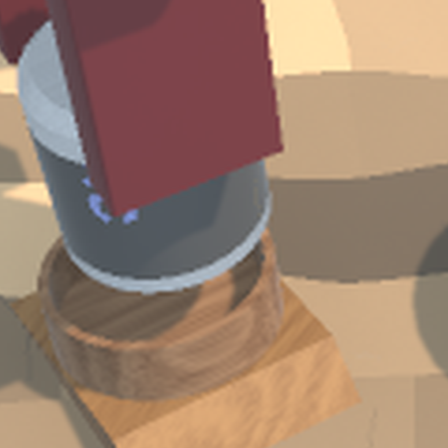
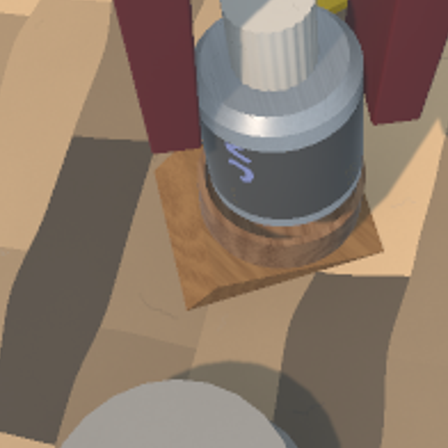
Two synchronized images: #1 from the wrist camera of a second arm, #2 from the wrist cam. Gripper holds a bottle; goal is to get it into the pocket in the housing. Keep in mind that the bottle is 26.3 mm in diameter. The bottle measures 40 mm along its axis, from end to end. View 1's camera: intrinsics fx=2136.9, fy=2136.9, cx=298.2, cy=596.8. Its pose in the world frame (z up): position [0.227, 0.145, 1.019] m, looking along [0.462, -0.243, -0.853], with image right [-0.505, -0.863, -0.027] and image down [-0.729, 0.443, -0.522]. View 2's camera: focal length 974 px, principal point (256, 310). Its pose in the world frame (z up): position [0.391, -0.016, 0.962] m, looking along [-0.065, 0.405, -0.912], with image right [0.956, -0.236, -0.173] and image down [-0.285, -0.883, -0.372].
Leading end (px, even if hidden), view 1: (168, 224)
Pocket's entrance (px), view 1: (155, 267)
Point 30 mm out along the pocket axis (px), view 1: (111, 69)
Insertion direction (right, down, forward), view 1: [0.12, 0.65, 0.75]
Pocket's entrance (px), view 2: (281, 171)
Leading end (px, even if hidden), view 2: (286, 167)
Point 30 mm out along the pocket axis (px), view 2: (287, 63)
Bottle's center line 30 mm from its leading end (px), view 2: (273, 49)
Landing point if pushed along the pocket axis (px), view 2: (285, 184)
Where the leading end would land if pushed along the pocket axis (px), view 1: (176, 258)
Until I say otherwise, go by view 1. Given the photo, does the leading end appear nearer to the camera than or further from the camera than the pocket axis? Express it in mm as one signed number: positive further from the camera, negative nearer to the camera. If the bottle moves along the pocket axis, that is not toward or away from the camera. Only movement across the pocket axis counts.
+1
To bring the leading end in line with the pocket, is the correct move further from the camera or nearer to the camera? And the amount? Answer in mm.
Nearer, 1 mm
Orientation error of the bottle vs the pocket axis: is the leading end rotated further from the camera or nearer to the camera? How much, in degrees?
Further, 6°
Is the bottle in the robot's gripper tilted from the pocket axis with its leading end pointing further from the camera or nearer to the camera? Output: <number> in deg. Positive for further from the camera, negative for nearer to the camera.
+6
